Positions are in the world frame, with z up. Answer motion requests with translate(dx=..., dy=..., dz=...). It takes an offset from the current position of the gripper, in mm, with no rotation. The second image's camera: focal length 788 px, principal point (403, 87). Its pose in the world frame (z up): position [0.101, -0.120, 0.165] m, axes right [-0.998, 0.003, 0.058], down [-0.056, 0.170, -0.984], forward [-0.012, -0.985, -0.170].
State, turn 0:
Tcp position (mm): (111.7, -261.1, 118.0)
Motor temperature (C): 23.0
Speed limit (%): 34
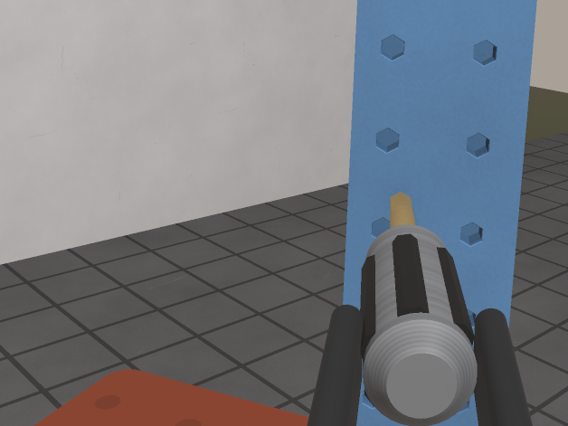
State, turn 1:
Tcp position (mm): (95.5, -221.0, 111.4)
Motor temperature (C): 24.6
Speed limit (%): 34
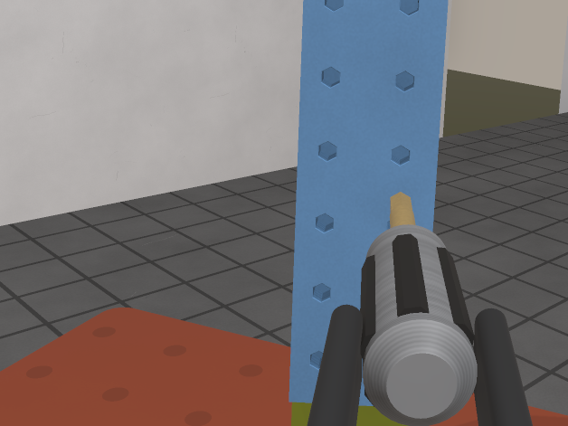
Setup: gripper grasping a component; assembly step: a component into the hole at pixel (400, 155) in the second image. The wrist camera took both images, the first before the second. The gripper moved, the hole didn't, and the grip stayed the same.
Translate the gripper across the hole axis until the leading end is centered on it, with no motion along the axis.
translate(dx=0.0, dy=0.0, dz=0.0)
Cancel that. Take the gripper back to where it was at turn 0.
translate(dx=16.2, dy=-40.1, dz=6.6)
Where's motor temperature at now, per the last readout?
24.6 C
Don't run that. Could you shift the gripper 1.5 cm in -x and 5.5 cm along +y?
translate(dx=-15.0, dy=55.0, dz=0.0)
